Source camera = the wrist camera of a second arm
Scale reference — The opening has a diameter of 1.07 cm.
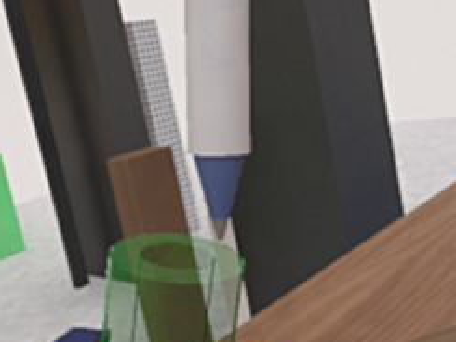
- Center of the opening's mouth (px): [177, 254]
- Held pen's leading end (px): [220, 239]
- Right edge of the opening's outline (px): [214, 258]
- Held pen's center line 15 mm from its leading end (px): [218, 135]
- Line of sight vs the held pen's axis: 77 degrees
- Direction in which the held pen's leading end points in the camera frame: [0.01, 1.00, 0.08]
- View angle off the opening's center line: 70 degrees
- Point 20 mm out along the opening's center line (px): [192, 116]
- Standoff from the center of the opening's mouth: 2.8 mm
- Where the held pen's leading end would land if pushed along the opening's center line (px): [218, 258]
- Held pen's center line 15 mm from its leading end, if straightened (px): [232, 137]

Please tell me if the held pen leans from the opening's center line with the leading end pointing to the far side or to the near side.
Near side

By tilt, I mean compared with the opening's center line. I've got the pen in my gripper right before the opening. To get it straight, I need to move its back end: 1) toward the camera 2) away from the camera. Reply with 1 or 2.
1

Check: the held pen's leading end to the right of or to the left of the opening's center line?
Right

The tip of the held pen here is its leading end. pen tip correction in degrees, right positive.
-7
